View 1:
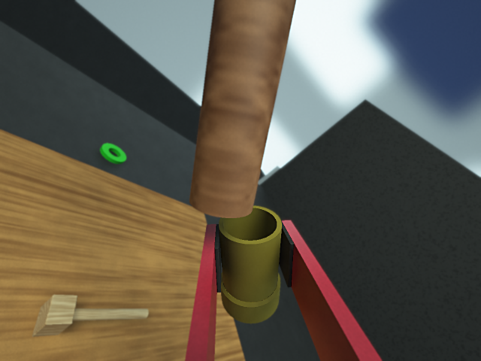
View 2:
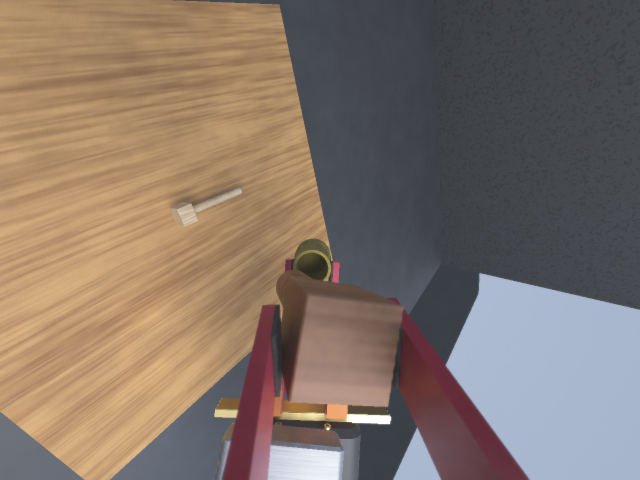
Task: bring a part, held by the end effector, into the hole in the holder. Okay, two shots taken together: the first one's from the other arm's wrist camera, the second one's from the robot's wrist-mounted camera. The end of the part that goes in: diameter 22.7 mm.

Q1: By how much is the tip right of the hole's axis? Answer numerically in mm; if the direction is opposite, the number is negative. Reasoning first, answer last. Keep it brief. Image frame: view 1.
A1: Tip at (221, 203), hole at (250, 222)
Gap along the axis ≈ 15.9 mm
Pushed straight in, it lands at (223, 238)
Its miss has a component of 26.6 px left
Scale that way ≈ 2.43 px/mm
Offset = 26.6 / 2.43 = 10.9 mm
Final answer: -10.9
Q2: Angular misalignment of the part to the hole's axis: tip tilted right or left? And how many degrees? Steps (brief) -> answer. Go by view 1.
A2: Tip at (221, 203)
50 mm back along its center line: (247, 48)
If it were straight, that would be at (210, 37)
The difference has a component of 36.5 px right
At about 3.6 px/mm, that's 36.5 / 3.6 = 10.1 mm
Its back end leans asin(10.1 / 50) = 12° that way, so its tip points left
Final answer: left, 12 degrees
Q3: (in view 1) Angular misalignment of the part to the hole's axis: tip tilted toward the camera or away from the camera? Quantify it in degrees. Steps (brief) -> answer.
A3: If it were straight, the part would be seen about 59° from end-on
It's seen about 68° from end-on
Its back end leans 68 - 59 = 9° away from the camera, so its tip points toward the camera
Final answer: toward, 9 degrees
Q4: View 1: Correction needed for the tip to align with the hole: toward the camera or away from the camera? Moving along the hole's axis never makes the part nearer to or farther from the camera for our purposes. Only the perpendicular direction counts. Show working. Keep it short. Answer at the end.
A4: View 1: tip at (221, 203), hole at (250, 222)
View 2: tip at (293, 287), hole at (311, 268)
Let g be the gap along the axis, d the offset away from view 1's camera, and s the offset to the right in view 1
s ≈ -10.9 mm
In view 1 it looks 6.6 mm out along the axis: 0.8 g + 0.6 d + 0.04 s = 6.6
In view 2 it looks 12.9 mm out along the axis: 0.24 g - 0.97 d + 0.03 s = 12.9
Solving: g = 16.0 mm, d = -9.7 mm
Final answer: away
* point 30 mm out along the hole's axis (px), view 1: (249, 156)
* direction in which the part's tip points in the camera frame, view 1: [-0.18, 0.95, 0.27]
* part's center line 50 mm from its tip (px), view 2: (307, 303)
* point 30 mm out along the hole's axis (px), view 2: (311, 280)
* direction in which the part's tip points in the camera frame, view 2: [-0.23, 0.00, 0.97]
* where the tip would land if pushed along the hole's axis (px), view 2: (295, 280)
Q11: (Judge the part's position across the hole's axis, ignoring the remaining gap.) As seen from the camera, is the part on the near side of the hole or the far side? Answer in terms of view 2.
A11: far
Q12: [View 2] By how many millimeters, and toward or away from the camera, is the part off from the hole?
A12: 10.4 mm away from the camera.
